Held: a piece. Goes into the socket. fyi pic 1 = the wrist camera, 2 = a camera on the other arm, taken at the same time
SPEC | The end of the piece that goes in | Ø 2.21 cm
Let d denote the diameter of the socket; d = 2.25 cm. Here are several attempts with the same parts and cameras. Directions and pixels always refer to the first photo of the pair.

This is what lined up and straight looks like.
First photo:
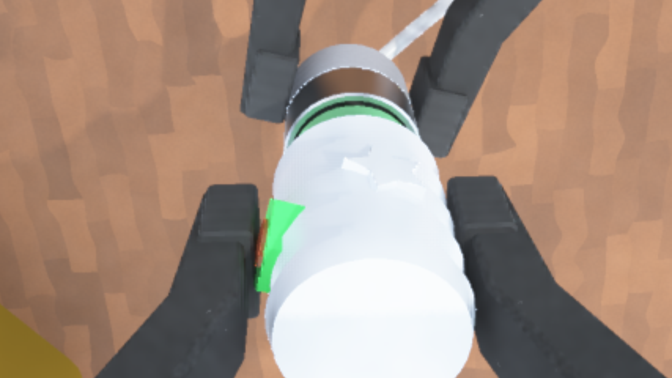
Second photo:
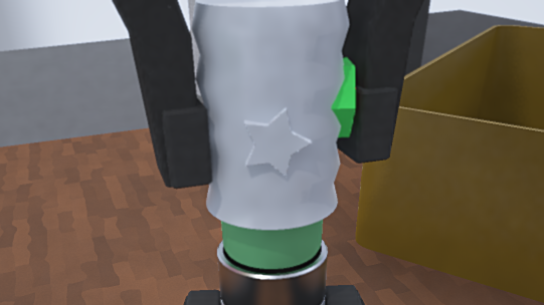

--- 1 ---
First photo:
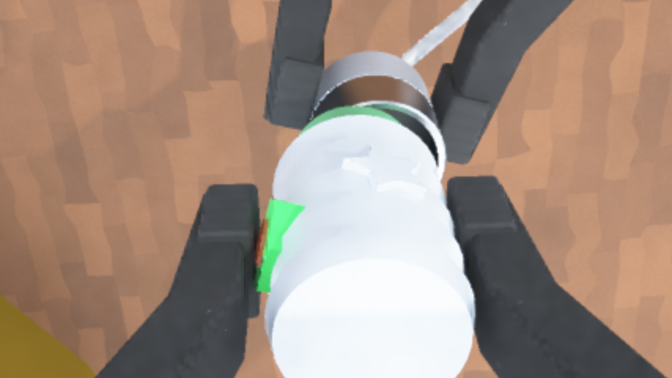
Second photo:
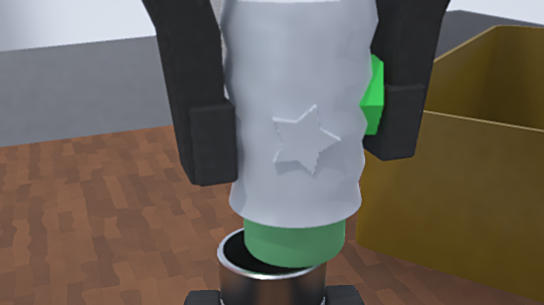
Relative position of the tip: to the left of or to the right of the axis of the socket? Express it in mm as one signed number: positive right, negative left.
-4.3
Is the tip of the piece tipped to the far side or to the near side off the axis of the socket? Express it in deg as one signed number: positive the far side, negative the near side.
0
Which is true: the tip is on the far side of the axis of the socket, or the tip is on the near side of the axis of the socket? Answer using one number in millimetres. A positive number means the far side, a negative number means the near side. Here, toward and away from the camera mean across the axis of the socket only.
-2.4
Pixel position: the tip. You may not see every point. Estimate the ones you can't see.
(352, 159)
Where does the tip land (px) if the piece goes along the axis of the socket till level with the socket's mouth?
(352, 155)

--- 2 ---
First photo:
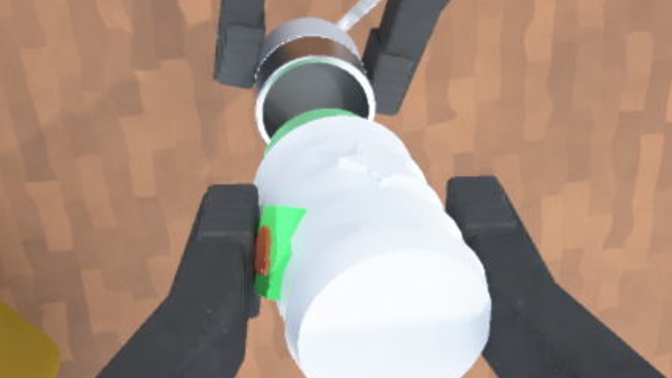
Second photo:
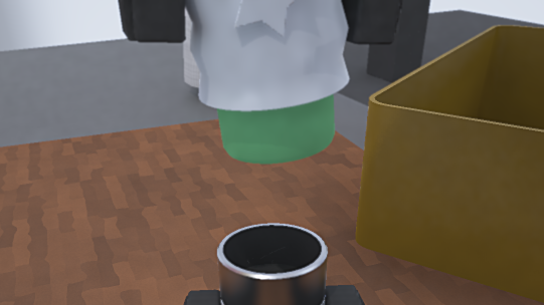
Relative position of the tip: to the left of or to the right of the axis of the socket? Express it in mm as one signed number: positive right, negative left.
-0.8
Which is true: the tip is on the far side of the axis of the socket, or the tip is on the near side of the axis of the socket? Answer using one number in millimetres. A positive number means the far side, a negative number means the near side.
-1.9
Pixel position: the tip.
(321, 162)
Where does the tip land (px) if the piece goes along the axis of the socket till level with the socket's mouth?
(310, 106)

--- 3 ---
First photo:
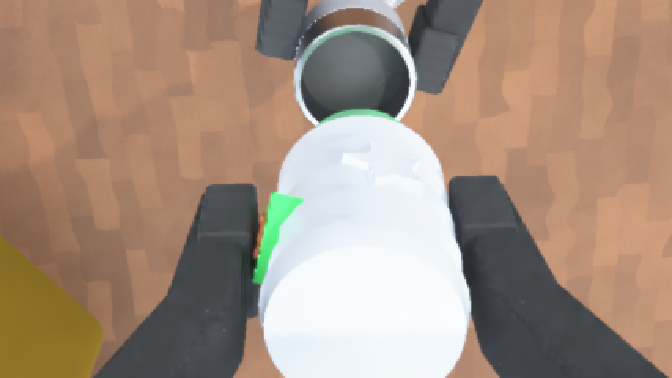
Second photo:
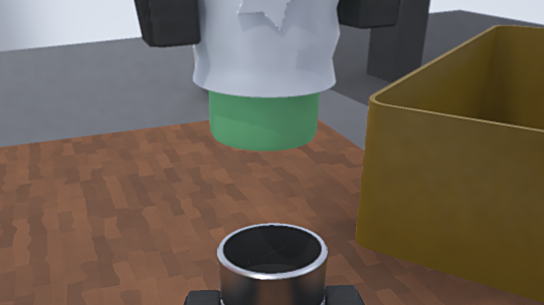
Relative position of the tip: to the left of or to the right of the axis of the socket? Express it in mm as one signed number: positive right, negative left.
-0.5
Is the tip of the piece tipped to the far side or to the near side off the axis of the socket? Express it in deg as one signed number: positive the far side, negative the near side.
+1
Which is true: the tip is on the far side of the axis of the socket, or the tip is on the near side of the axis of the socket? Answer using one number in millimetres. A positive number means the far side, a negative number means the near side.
+5.4
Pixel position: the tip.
(359, 163)
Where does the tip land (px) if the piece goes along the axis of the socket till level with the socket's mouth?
(354, 109)
